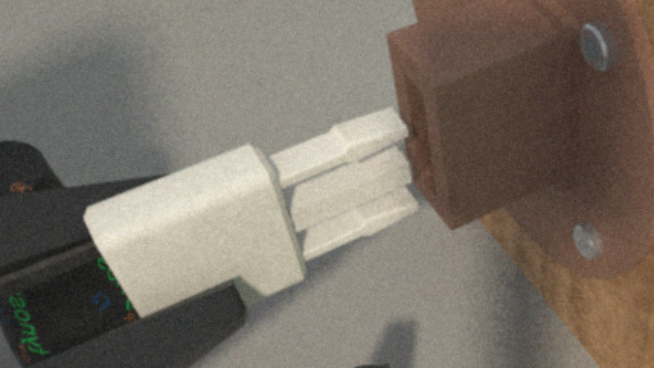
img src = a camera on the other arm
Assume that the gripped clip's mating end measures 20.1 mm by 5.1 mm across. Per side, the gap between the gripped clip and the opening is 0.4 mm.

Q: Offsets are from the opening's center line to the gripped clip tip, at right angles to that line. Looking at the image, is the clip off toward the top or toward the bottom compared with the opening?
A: It's off toward the bottom of the image.
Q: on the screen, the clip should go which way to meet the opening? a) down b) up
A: b
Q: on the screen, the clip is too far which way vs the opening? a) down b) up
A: a
